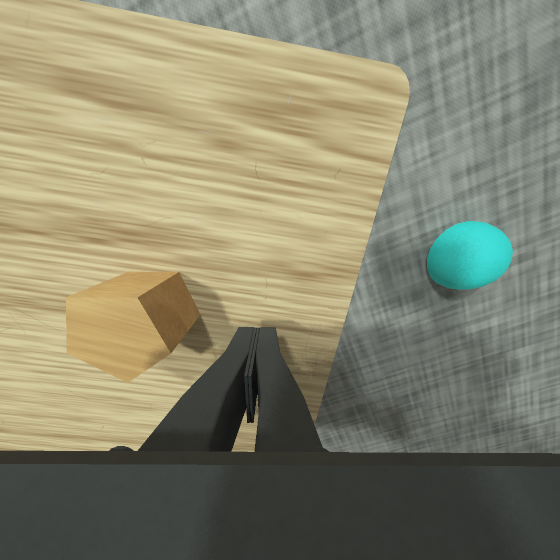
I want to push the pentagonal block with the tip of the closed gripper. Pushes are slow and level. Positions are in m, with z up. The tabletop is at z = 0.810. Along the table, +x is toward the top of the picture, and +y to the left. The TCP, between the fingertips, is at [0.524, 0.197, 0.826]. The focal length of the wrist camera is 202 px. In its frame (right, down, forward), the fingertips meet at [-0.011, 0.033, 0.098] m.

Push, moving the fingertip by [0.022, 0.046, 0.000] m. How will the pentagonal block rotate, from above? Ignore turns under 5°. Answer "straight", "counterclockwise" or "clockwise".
counterclockwise

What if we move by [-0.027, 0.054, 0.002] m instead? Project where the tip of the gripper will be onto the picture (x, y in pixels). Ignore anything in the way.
[155, 393]

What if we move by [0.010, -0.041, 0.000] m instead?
[344, 329]

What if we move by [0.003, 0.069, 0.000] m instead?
[112, 342]

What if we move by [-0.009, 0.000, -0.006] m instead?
[259, 354]

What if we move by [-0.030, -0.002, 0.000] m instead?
[263, 394]

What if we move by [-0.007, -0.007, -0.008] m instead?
[273, 348]
